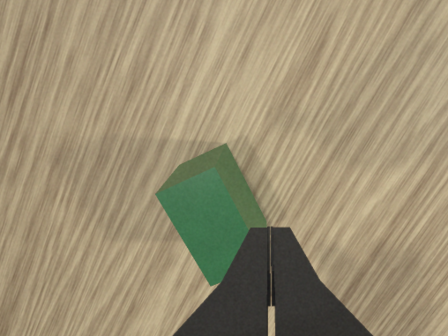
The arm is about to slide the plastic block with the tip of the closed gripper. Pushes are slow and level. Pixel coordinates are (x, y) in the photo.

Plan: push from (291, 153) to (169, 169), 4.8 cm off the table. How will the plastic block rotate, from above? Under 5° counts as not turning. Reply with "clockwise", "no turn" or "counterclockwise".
counterclockwise
